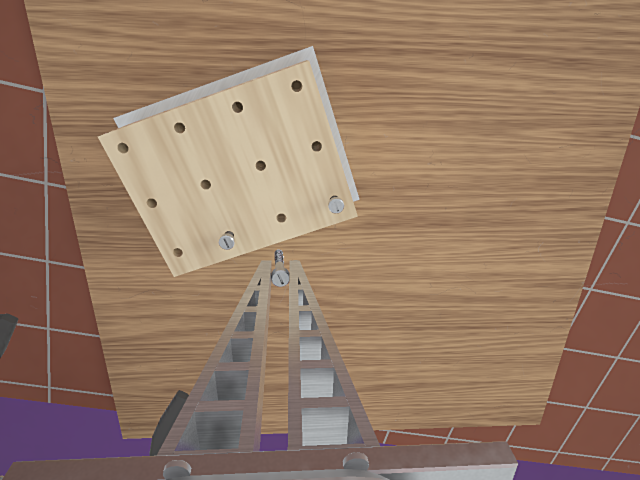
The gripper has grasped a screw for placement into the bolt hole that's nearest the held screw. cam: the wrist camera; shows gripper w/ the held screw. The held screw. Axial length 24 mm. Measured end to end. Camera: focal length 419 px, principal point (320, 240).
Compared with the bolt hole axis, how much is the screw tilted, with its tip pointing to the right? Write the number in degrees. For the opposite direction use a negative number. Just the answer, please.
-3.5
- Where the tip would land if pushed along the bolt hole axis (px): (280, 231)
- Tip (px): (278, 253)
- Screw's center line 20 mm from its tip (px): (280, 273)
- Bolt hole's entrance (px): (281, 218)

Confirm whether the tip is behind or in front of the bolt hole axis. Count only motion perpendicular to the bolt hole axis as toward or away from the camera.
Behind

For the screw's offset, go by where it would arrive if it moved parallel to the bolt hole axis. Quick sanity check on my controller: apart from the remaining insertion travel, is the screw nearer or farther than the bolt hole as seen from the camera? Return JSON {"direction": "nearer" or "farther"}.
{"direction": "farther"}
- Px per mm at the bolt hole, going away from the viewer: 1.9

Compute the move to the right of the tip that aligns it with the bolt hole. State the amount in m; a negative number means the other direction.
0.0002
